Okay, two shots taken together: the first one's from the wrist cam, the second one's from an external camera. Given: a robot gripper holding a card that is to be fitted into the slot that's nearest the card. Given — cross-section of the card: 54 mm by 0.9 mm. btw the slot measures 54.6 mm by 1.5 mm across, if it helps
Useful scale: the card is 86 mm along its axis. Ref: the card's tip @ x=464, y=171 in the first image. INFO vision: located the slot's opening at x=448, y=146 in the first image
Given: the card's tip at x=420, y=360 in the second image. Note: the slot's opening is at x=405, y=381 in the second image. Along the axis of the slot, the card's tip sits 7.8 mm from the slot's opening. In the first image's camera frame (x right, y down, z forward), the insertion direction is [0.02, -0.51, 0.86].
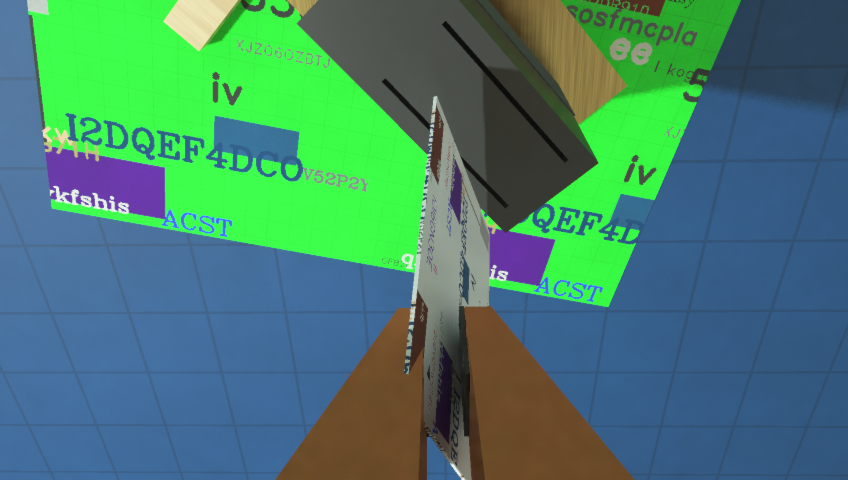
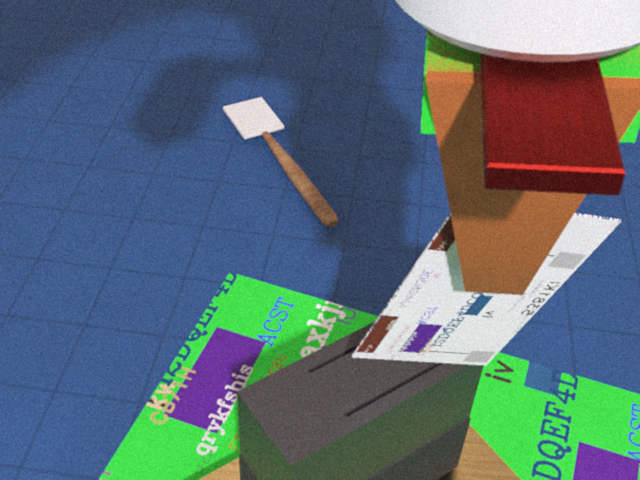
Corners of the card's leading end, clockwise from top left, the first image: x=435, y=100, x=438, y=99, x=488, y=229, x=485, y=229
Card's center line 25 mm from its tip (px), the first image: x=461, y=235
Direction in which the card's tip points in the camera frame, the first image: [0.07, -0.75, 0.66]
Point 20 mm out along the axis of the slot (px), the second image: x=412, y=347
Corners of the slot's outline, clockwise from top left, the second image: x=345, y=413, x=459, y=350, x=461, y=352, x=348, y=416
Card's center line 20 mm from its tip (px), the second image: x=444, y=331
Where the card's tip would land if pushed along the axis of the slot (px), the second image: x=418, y=373
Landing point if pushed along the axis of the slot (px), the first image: x=463, y=160
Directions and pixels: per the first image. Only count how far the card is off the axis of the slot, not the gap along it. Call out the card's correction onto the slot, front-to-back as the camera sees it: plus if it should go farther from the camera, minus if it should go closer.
-4.6 mm
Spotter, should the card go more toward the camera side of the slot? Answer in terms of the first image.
Yes
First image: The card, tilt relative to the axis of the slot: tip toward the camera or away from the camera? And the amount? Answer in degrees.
17 degrees toward
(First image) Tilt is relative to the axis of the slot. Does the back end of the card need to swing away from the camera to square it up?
No
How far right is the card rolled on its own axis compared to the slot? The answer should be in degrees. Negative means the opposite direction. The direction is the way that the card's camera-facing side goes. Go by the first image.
25
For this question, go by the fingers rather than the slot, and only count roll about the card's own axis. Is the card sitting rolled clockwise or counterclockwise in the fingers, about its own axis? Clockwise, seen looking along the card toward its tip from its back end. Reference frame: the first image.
Counterclockwise
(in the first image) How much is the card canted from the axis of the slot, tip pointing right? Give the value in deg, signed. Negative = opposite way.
4
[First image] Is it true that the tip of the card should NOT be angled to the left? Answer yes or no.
no
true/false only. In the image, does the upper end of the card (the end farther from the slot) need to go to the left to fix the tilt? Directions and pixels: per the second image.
true
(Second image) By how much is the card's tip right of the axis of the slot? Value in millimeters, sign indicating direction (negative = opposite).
3.9
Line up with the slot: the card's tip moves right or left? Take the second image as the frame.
Left
